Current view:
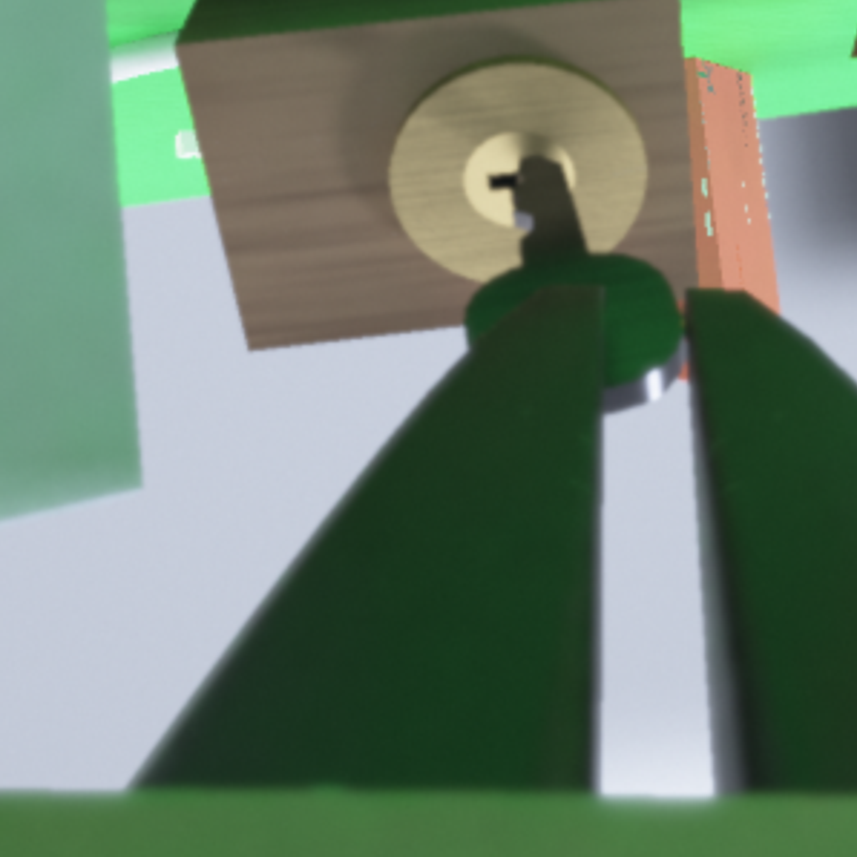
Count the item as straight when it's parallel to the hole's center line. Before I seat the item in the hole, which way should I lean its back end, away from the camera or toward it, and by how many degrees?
Toward the camera, by 1.8 degrees.
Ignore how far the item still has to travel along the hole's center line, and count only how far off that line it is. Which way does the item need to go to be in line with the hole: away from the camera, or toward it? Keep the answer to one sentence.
It needs to go away from the camera.
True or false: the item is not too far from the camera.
True
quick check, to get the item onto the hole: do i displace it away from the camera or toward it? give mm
away from the camera, 2.6 mm
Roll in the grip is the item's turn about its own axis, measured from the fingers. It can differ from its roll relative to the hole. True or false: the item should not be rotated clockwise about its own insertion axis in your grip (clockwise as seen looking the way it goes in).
False
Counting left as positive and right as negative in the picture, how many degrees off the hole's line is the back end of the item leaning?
-6.0°
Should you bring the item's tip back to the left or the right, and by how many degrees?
The right, 6.0°
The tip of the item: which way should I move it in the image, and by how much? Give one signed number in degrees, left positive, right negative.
-6.0°
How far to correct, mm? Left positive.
1.4 mm
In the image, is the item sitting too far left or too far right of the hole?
Right
